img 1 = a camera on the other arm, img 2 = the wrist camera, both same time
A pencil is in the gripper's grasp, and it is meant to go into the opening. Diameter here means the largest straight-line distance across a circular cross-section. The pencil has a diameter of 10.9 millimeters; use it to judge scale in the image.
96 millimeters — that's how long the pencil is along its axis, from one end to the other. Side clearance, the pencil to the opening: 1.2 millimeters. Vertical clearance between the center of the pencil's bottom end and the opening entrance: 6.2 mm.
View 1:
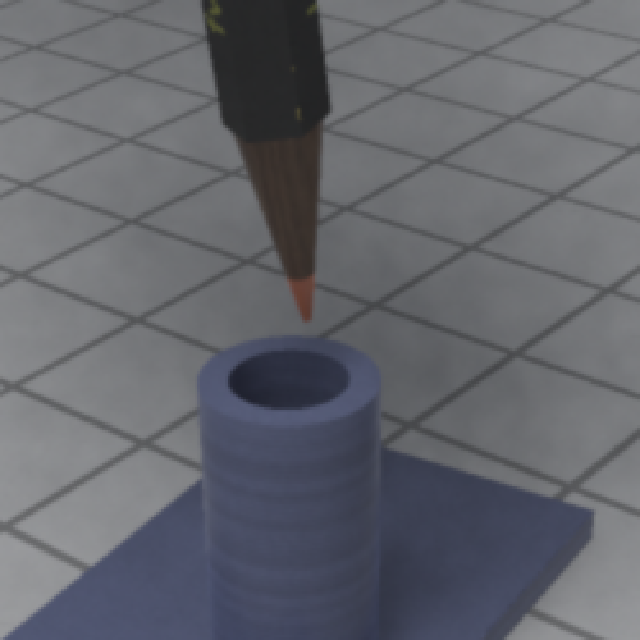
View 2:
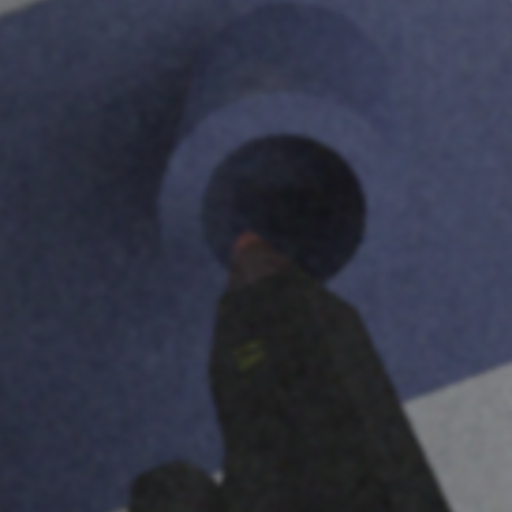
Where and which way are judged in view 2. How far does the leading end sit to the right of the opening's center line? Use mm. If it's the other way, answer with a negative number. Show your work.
Leading end at (246, 239), opening at (284, 214)
Gap along the axis ≈ 6.2 mm
Pushed straight in, it lands at (249, 216)
Its miss has a component of 34.0 px left
Scale that way ≈ 12.6 px/mm
Offset = 34.0 / 12.6 = 2.7 mm
Answer: -2.7

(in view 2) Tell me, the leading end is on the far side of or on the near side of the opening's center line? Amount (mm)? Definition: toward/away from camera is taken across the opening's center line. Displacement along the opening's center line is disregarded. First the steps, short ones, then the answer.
View 2: leading end at (246, 239), opening at (284, 214)
View 1: leading end at (307, 319), opening at (288, 379)
Let g be the gap along the axis, d the offset away from view 2's camera, and s the offset to the right in view 2
s ≈ -2.7 mm
In view 2 it looks 2.1 mm out along the axis: 0.29 g + 0.96 d + 0.03 s = 2.1
In view 1 it looks 6.2 mm out along the axis: 0.87 g + 0.42 d - 0.24 s = 6.2
Solving: g = 6.2 mm, d = 0.4 mm
Answer: 0.4 mm to the far side

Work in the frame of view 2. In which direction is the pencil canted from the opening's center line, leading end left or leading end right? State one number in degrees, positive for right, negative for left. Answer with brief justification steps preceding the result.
Leading end at (246, 239)
30 mm back along its center line: (295, 380)
If it were straight, that would be at (228, 381)
The difference has a component of 67.0 px right
At about 15.9 px/mm, that's 67.0 / 15.9 = 4.2 mm
Its back end leans asin(4.2 / 30) = 8° that way, so its leading end points left
Answer: -8

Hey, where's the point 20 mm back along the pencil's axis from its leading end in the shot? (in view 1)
(281, 146)

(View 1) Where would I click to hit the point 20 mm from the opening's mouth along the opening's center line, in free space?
(284, 203)

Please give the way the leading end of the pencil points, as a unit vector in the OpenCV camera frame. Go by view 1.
[0.14, 0.74, 0.65]

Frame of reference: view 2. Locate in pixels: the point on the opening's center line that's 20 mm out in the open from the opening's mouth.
(278, 295)

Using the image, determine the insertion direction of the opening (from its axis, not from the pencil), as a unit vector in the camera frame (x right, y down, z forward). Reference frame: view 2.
[-0.04, -0.18, 0.98]

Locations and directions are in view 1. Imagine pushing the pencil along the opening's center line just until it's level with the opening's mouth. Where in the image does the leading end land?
(308, 370)
